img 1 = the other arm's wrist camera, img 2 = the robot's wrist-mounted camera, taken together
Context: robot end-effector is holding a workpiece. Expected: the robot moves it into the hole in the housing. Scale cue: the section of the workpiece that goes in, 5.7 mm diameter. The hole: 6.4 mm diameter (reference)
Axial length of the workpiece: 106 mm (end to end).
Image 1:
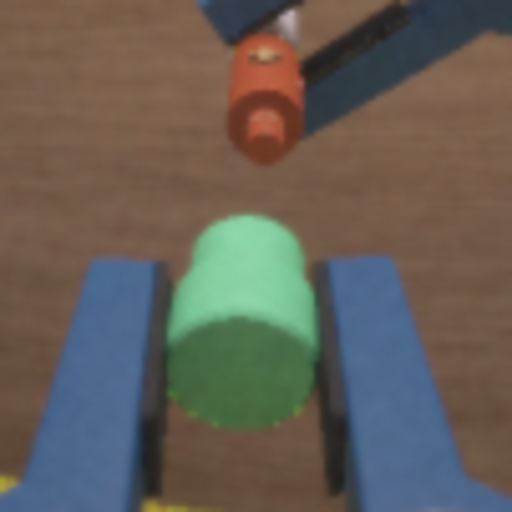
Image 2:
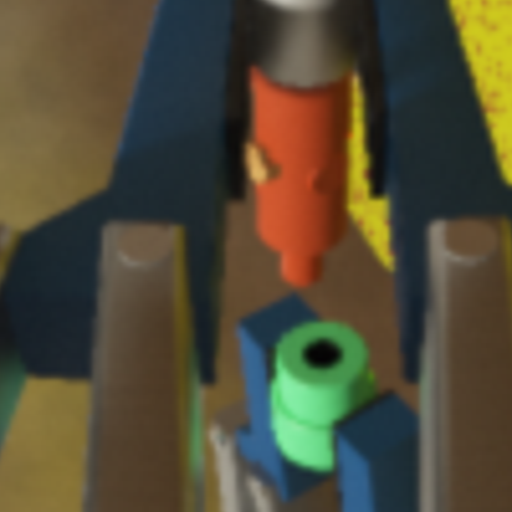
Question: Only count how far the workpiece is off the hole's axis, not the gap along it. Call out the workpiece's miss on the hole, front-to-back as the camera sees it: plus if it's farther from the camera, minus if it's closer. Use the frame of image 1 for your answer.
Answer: -3.6 mm

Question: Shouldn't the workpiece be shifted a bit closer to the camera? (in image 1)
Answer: No

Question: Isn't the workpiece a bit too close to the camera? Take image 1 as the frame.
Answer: Yes

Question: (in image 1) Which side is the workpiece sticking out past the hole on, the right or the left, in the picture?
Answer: right

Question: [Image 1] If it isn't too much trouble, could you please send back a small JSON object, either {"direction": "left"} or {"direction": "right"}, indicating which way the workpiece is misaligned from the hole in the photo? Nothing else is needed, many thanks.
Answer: {"direction": "right"}

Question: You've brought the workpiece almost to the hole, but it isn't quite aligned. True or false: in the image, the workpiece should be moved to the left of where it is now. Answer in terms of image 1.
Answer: True

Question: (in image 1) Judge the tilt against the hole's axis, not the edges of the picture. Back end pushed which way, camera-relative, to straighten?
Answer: Toward the camera.

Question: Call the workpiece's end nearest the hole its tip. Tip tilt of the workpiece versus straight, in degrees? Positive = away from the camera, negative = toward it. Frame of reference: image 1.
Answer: -4°

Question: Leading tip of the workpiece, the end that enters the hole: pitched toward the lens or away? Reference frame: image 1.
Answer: Toward the lens
